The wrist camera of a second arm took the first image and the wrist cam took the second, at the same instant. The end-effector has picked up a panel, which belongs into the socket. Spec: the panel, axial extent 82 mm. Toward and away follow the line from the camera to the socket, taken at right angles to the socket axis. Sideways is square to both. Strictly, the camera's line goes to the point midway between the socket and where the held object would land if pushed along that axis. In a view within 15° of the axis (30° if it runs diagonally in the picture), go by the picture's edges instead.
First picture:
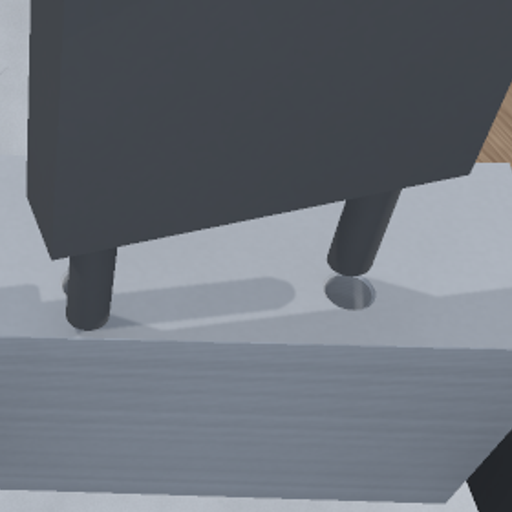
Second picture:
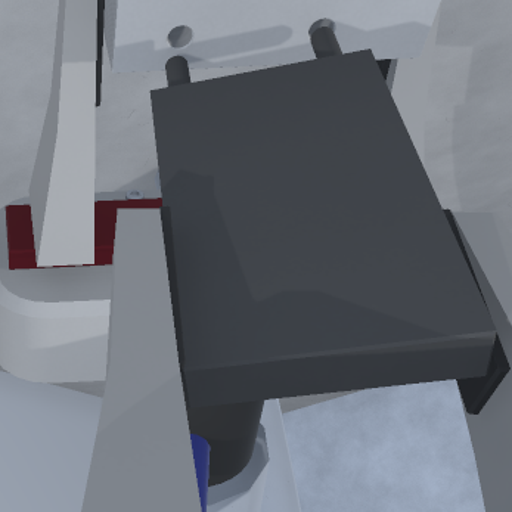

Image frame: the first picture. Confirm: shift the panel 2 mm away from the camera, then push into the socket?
No. Swing the panel's tail end 6° right, pivoting on its tip. Twist it 13° clockwise, as seen from its tail end. Then make that move, and push it straight in.
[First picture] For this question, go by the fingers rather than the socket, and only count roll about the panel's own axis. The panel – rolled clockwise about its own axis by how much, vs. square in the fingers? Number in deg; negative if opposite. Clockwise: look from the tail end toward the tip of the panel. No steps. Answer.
-13
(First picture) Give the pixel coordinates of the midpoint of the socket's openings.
(216, 287)
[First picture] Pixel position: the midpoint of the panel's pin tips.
(217, 291)
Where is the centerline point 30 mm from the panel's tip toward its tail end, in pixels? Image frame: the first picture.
(276, 40)
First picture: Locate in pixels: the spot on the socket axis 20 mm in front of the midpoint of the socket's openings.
(272, 142)
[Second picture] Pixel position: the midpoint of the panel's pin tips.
(247, 50)
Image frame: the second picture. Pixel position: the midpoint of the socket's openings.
(250, 34)
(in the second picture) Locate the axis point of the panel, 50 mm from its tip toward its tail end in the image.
(291, 215)
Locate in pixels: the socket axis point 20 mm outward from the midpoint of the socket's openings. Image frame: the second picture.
(275, 94)
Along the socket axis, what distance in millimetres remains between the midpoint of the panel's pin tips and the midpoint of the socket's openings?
2 mm
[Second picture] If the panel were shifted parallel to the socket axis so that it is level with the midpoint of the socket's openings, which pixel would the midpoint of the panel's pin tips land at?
(245, 44)
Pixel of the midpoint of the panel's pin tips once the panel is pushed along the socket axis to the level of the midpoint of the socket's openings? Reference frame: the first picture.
(212, 303)
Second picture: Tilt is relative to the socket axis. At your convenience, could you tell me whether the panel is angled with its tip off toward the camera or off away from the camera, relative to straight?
Away
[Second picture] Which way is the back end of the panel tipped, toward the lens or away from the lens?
Toward the lens
